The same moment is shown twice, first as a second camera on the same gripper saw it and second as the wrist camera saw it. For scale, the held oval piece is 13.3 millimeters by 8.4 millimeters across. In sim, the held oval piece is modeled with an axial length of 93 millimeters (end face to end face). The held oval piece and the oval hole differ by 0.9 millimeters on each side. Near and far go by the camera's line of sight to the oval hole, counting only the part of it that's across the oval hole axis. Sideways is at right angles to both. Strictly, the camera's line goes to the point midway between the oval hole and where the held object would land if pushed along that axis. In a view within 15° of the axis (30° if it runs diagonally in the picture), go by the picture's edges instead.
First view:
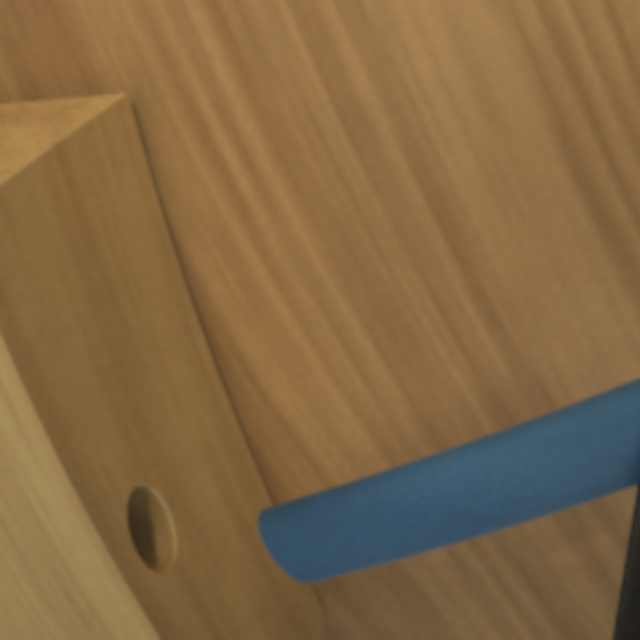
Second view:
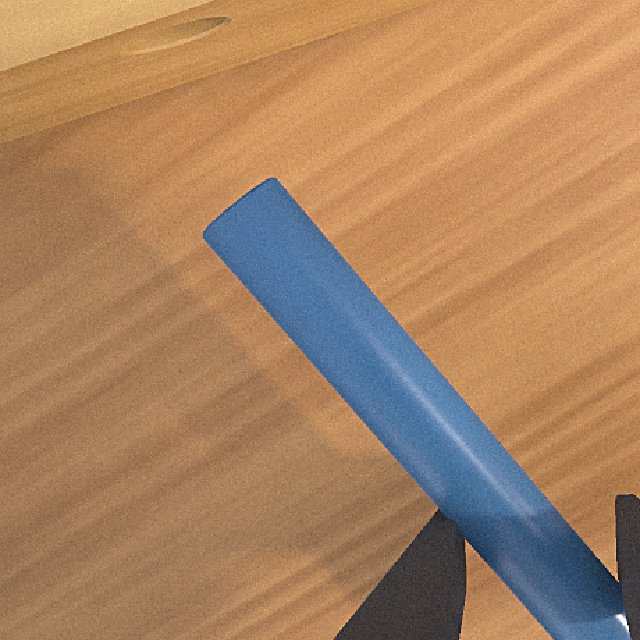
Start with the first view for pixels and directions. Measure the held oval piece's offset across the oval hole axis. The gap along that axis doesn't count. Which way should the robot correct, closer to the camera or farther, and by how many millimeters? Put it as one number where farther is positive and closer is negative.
+1 mm
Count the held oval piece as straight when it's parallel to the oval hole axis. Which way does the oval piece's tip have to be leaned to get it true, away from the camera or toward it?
Toward
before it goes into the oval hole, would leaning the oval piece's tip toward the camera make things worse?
no
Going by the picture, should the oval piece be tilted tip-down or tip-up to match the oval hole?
tip-up
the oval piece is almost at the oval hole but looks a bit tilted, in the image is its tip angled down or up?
its tip is angled down.
